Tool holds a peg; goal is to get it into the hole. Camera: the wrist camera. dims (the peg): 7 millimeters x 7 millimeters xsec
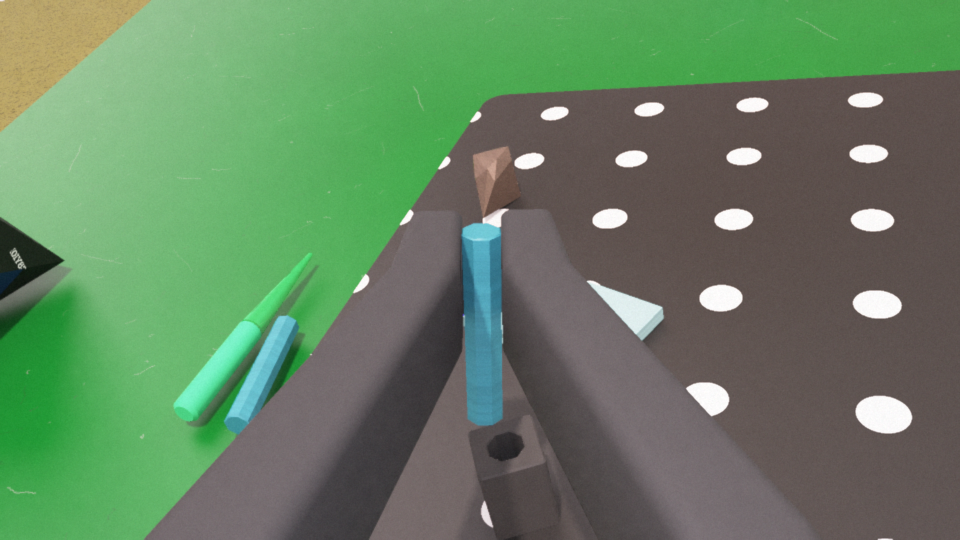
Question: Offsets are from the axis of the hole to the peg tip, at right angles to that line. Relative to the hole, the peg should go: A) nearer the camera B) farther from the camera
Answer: A

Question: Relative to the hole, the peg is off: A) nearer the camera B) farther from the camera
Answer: B

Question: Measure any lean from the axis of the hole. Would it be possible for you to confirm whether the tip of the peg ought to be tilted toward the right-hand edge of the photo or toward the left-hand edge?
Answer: It ought to be tilted toward the right-hand edge.

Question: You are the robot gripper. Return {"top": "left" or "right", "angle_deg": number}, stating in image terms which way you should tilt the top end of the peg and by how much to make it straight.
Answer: {"top": "left", "angle_deg": 12}

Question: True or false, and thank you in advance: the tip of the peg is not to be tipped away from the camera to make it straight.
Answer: False

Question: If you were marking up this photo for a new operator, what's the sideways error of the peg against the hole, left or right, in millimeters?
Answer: Left, 2.4 mm

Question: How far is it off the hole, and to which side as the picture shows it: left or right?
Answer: 2.4 mm to the left

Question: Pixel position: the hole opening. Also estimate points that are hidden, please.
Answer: [505, 445]

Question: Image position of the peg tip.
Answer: [485, 415]

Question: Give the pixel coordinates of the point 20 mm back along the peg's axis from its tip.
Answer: [483, 331]

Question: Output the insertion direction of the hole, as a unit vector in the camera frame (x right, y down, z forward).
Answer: [0.20, 0.80, 0.57]

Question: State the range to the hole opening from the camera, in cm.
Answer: 17.6 cm

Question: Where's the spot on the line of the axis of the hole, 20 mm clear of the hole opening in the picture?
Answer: [486, 375]

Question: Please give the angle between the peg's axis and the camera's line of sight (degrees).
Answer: 52

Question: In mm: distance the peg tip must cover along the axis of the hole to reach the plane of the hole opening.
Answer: 8.5 mm

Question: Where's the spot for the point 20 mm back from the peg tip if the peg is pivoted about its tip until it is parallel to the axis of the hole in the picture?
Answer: [463, 341]

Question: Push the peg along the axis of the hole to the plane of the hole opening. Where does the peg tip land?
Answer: [493, 443]

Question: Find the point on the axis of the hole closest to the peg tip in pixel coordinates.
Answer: [497, 416]
